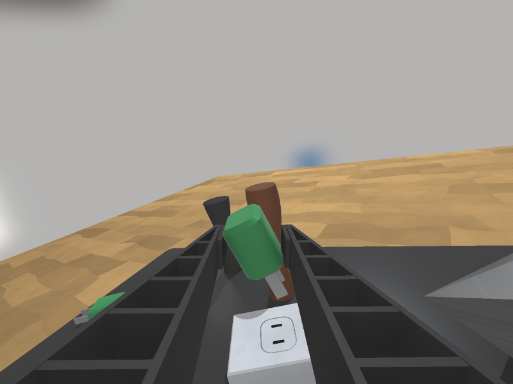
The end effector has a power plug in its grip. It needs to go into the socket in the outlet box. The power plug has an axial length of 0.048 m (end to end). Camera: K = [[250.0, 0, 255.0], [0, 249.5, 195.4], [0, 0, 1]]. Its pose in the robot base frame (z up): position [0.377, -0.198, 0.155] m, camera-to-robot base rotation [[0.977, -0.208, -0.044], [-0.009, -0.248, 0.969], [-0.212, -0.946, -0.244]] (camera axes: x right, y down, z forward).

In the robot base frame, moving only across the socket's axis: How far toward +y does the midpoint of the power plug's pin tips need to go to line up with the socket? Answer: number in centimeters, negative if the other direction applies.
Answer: 0.7

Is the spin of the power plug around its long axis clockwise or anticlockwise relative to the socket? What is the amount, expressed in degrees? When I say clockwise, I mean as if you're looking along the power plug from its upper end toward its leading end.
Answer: 0°

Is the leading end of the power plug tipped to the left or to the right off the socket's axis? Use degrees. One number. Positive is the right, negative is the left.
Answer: 15

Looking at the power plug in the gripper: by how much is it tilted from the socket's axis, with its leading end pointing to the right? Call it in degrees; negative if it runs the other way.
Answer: 15

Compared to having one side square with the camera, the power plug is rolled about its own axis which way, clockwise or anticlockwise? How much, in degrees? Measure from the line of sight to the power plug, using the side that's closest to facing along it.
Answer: Clockwise, 12°

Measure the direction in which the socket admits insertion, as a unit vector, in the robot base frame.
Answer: [0.00, 0.00, -1.00]

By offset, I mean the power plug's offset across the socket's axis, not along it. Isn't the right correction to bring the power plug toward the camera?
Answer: No

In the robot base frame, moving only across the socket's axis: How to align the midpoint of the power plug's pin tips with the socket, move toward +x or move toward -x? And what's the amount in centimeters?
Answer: -x, 0.8 cm

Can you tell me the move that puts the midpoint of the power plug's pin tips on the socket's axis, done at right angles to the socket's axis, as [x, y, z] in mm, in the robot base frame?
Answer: [-8.3, 7.3, 0.0]

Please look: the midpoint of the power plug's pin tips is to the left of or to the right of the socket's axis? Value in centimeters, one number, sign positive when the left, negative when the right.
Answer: -0.8

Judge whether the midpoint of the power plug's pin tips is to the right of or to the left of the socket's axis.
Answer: Right
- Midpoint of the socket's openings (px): (277, 333)
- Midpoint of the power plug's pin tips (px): (281, 289)
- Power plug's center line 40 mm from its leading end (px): (247, 229)
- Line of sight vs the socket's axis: 47°
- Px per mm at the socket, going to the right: 1.6
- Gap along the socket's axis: 3.5 cm
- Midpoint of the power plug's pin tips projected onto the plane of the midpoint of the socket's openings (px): (292, 340)
